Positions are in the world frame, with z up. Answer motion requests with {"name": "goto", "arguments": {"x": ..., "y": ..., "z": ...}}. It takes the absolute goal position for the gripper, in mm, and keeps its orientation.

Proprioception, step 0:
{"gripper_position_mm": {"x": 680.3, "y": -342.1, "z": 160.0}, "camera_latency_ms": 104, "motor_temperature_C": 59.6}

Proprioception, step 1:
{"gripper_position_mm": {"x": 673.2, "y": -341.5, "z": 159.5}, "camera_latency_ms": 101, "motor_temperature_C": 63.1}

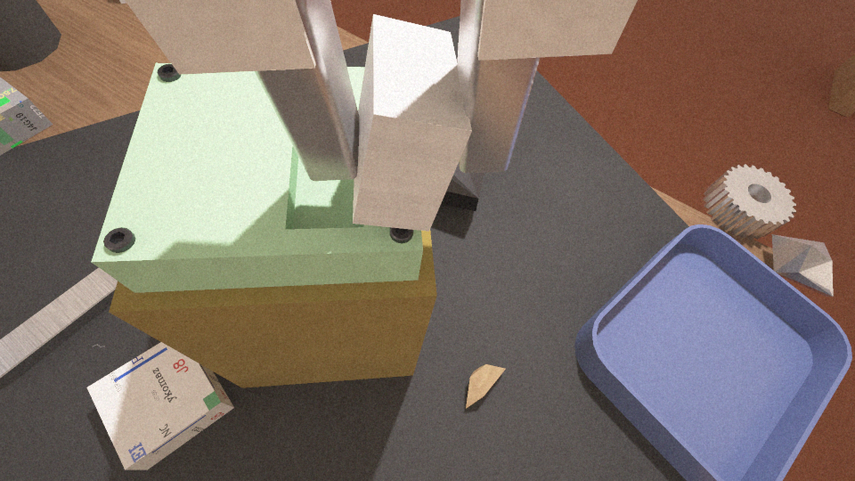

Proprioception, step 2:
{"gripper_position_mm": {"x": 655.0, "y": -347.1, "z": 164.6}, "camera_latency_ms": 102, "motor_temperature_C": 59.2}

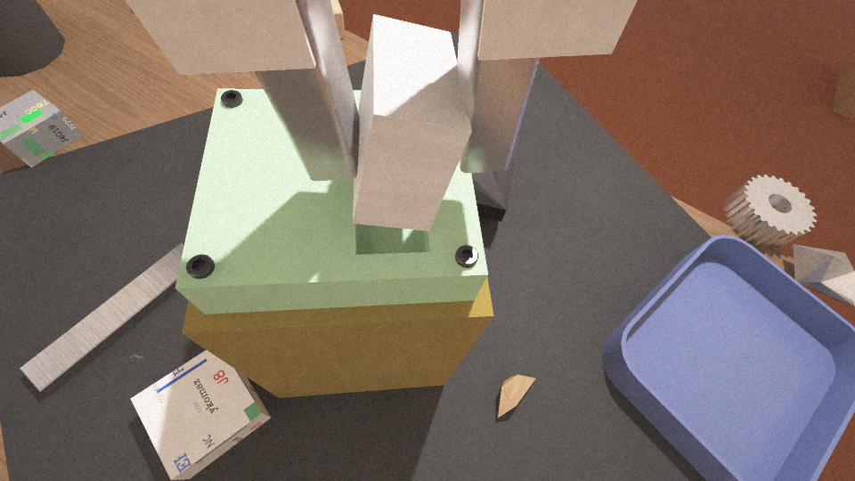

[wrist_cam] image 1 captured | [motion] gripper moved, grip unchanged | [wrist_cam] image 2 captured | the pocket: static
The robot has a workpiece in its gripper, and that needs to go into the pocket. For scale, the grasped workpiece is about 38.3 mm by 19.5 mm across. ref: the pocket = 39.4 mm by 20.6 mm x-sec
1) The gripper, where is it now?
{"x": 655.0, "y": -347.1, "z": 164.6}

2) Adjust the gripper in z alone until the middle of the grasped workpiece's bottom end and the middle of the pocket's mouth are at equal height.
{"name": "goto", "arguments": {"x": 655.0, "y": -347.1, "z": 153.9}}

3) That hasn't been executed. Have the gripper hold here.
{"name": "goto", "arguments": {"x": 655.0, "y": -347.1, "z": 164.6}}
